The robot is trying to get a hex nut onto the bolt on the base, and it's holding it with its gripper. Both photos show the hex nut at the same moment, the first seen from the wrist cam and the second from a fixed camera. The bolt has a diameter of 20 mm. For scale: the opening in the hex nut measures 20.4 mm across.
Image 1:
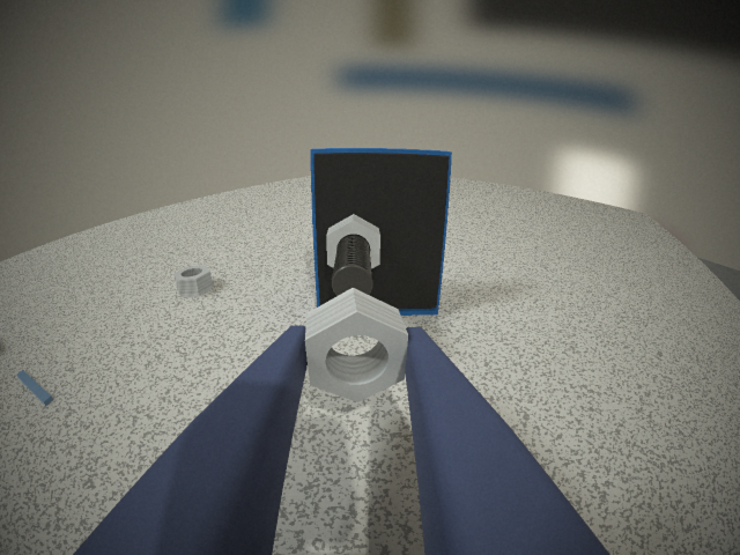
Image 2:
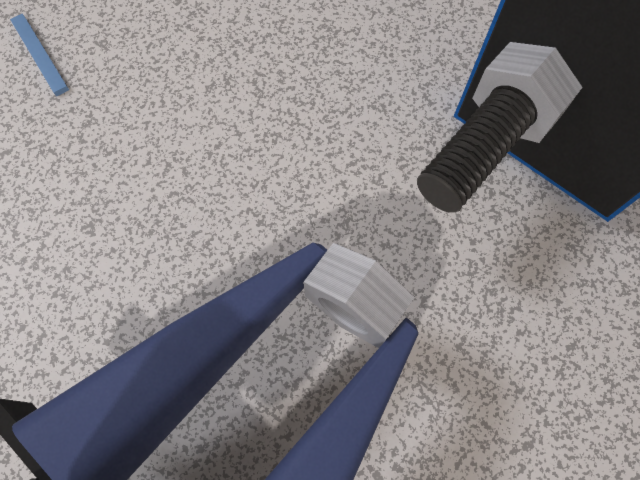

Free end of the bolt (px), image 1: [352, 284]
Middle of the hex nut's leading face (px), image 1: [353, 333]
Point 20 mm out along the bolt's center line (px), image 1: [351, 305]
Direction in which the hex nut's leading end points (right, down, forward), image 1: [-0.12, -0.40, 0.91]
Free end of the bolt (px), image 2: [437, 194]
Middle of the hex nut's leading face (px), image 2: [371, 276]
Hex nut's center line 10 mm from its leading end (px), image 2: [354, 299]
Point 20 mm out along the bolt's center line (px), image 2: [403, 233]
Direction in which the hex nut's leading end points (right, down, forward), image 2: [0.58, -0.76, 0.28]
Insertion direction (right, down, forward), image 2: [0.65, -0.71, 0.26]
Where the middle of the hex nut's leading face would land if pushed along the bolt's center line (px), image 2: [439, 197]
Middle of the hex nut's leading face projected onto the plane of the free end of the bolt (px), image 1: [354, 286]
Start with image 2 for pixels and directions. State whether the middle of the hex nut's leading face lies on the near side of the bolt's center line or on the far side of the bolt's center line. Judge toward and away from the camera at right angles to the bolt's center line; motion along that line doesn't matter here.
Far side
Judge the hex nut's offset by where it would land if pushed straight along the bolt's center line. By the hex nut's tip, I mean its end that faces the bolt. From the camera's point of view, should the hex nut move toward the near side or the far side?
Toward the near side.
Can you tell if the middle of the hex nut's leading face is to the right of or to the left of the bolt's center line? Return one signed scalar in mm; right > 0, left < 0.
1.1
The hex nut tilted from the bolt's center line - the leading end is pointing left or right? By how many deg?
5° left
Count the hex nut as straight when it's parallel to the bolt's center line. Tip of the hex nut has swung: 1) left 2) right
1
